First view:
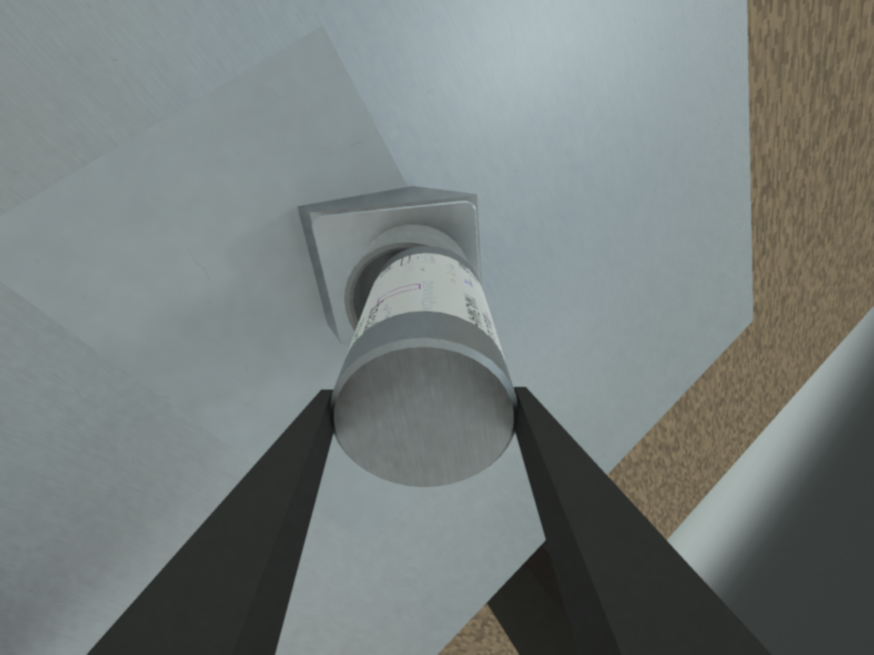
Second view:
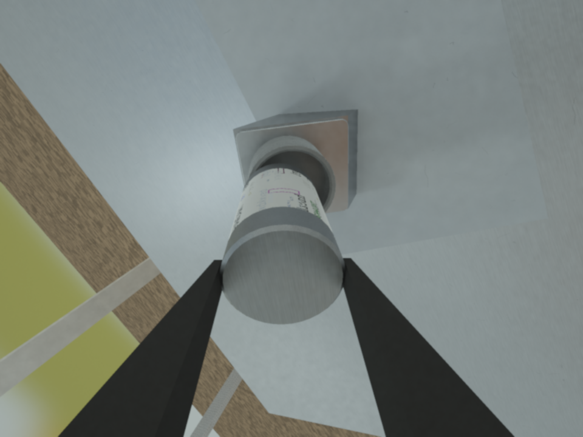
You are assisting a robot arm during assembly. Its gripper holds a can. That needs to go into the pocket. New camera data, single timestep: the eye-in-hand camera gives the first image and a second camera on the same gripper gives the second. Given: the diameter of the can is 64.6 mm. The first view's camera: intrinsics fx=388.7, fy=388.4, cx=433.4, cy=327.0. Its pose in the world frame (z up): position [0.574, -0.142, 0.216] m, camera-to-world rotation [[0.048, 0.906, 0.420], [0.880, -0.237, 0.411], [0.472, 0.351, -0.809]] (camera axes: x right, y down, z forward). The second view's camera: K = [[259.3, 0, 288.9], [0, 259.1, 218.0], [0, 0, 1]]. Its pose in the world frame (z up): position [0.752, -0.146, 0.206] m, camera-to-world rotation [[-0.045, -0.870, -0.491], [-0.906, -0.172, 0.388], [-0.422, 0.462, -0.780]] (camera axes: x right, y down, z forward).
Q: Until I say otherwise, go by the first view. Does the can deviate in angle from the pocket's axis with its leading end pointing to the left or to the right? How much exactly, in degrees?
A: left, 2.5 deg

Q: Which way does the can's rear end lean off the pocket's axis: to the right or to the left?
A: right

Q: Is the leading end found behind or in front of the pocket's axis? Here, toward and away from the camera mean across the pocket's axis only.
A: in front

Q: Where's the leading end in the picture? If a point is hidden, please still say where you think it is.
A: [427, 298]

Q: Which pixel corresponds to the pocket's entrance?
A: [408, 306]

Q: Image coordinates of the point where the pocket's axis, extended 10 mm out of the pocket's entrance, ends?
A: [407, 313]

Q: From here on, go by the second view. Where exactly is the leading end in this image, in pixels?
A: [279, 198]

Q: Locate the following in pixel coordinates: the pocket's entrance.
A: [292, 190]

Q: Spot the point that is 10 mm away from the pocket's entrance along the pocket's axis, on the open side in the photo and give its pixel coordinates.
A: [293, 194]

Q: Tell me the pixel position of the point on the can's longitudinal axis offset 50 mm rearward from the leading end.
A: [280, 226]

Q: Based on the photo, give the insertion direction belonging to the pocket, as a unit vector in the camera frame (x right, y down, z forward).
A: [-0.10, -0.46, 0.88]

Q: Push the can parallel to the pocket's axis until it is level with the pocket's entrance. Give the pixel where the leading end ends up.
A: [279, 197]

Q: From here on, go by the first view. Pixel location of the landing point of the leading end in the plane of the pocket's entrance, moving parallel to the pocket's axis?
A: [427, 296]

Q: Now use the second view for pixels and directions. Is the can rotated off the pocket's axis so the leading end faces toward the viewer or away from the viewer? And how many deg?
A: away, 0.6 deg
